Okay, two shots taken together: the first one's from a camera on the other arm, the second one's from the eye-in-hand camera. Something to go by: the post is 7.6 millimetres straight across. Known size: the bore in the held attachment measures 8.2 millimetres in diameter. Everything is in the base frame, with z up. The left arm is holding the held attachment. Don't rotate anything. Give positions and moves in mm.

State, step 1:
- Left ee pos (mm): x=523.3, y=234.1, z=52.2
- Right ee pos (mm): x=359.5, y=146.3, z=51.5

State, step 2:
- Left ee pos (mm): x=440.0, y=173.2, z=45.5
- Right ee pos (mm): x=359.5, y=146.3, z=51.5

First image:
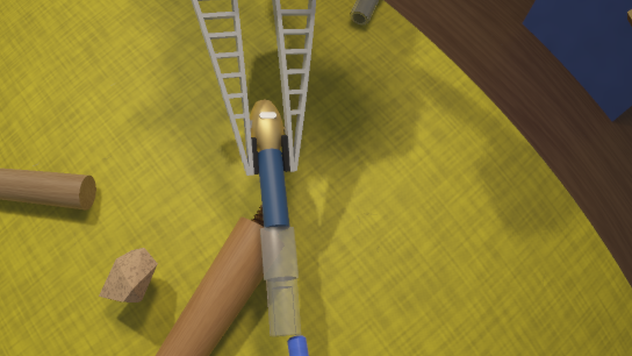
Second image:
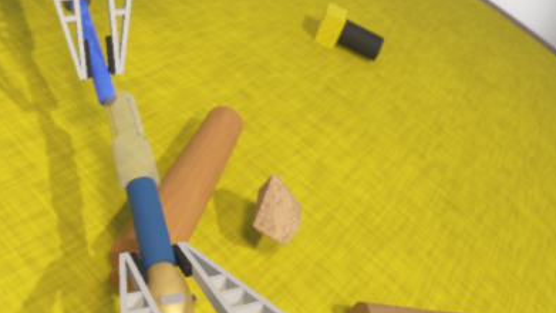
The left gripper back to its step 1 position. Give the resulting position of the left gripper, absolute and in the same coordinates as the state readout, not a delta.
x=523.3, y=234.1, z=52.2
